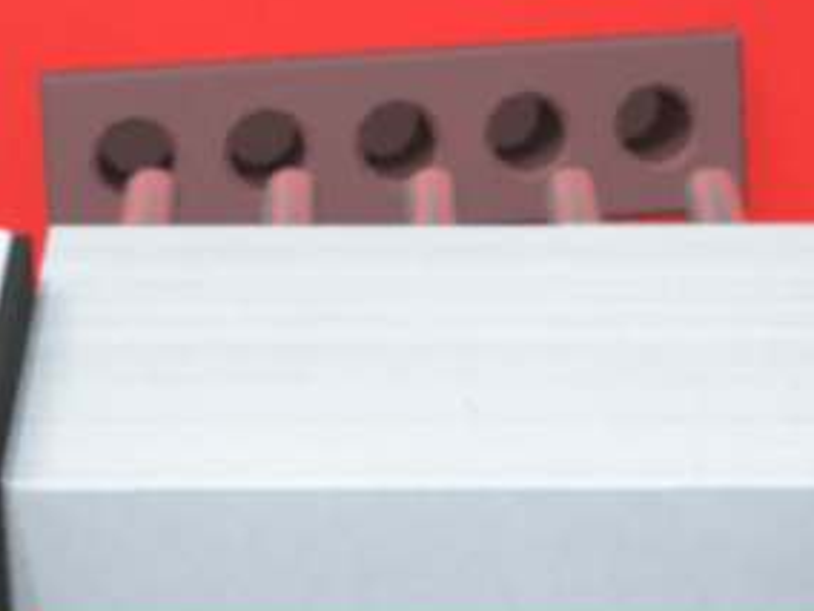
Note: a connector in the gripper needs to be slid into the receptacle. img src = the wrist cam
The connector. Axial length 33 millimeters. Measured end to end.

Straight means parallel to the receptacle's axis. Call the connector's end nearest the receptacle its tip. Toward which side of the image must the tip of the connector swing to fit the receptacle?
Left

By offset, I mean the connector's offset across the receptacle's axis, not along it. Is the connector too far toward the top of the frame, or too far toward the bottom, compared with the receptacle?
Too far toward the bottom

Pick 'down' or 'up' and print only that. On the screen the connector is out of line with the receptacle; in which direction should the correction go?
up

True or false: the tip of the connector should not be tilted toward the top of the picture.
True

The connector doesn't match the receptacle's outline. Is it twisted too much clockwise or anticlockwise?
clockwise

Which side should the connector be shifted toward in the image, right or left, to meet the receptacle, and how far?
Left, 0.9 mm
